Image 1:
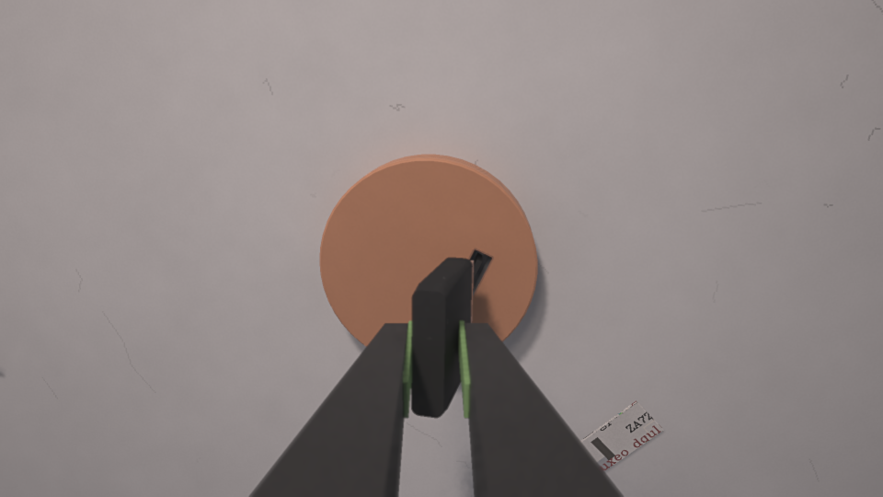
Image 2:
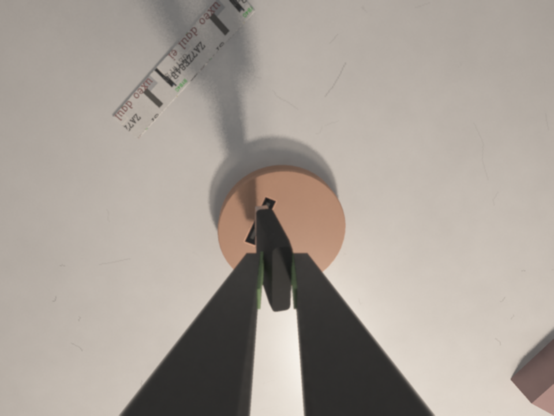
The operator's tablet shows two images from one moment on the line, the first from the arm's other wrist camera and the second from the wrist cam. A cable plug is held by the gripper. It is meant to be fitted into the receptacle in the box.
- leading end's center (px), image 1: [462, 304]
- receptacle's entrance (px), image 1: [464, 291]
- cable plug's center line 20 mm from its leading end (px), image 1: [449, 323]
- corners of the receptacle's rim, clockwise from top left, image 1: [474, 249], [492, 257], [454, 331], [437, 323]
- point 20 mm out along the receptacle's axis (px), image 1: [461, 312]
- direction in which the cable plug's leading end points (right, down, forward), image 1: [0.24, -0.19, 0.95]
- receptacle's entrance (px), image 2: [260, 221]
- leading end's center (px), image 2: [261, 230]
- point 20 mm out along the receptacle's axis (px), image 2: [261, 236]
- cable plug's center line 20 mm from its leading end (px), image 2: [268, 249]
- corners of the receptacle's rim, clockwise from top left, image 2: [265, 196], [276, 201], [254, 245], [244, 241]
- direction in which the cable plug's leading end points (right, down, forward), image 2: [-0.24, -0.42, 0.88]
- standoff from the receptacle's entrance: 13.1 mm
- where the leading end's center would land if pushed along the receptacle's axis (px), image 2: [260, 221]
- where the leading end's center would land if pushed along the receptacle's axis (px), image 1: [464, 291]
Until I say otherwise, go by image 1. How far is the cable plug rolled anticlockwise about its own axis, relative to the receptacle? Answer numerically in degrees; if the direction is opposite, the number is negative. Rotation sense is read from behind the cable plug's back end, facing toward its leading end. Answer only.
25
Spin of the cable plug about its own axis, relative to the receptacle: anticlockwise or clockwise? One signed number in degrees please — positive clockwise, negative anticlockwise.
-25
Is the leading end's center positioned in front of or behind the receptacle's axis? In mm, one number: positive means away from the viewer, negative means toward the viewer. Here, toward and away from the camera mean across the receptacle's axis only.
0.1
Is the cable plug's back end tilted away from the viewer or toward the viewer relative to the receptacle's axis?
toward
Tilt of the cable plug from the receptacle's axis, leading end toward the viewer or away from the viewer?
away
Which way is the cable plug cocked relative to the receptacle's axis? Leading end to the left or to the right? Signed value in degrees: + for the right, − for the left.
9
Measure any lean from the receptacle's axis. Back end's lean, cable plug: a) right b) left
b
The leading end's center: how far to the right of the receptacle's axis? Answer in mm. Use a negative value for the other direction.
0.0
